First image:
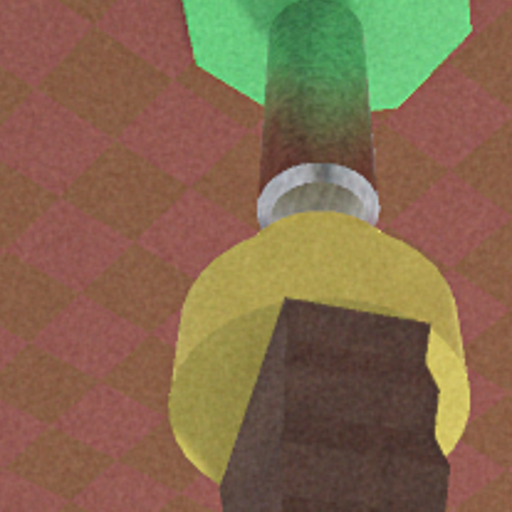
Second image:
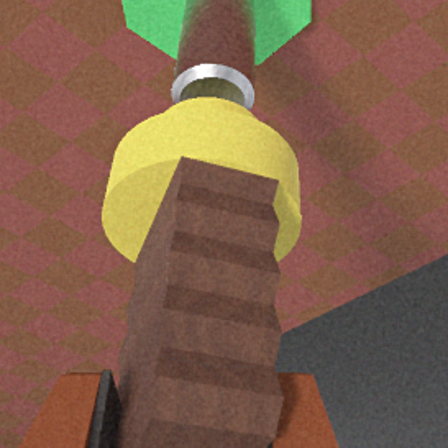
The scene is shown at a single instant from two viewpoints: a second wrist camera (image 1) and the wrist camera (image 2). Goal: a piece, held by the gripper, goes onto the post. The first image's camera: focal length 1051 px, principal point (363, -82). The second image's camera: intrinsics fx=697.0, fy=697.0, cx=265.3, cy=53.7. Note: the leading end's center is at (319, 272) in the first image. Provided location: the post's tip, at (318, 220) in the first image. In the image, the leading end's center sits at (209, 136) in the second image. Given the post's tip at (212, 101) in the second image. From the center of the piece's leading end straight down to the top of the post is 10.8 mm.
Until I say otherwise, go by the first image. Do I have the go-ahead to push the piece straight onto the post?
Yes. It's lined up and straight, so push it straight on.
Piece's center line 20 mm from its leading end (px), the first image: (320, 387)
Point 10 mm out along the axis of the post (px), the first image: (319, 268)
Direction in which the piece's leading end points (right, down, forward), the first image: [-0.05, -0.44, 0.90]
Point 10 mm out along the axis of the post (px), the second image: (209, 133)
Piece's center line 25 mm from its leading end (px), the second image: (201, 233)
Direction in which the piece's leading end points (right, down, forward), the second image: [0.00, -0.63, 0.77]
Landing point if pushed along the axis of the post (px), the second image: (212, 101)
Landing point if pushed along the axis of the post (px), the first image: (318, 220)
